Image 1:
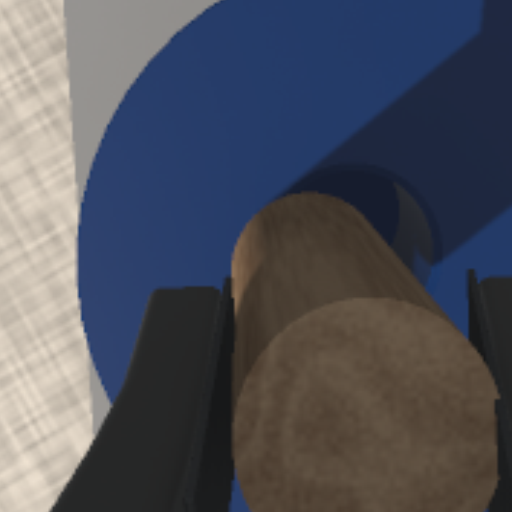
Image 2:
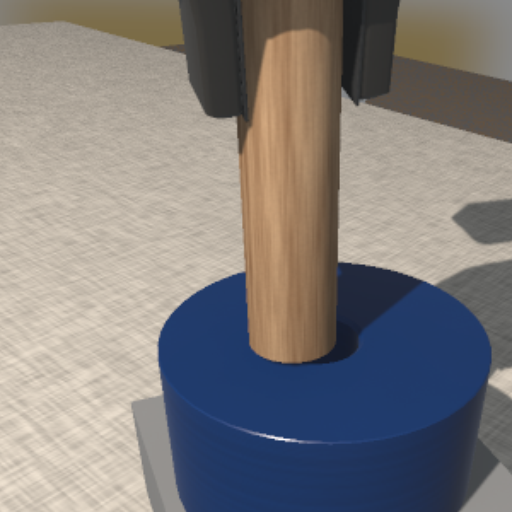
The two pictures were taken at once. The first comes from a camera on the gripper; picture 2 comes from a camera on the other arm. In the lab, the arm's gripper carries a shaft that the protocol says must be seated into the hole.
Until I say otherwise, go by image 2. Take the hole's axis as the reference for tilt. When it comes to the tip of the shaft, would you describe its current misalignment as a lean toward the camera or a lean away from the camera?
Toward

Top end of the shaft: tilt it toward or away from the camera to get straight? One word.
toward

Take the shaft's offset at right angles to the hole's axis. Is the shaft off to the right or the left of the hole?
It's off to the left.

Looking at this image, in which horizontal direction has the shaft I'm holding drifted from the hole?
To the left.

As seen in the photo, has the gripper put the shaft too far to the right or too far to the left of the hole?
It has put it too far to the left.

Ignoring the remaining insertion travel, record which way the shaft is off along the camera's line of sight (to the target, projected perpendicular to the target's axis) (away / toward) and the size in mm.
Toward, 4 mm
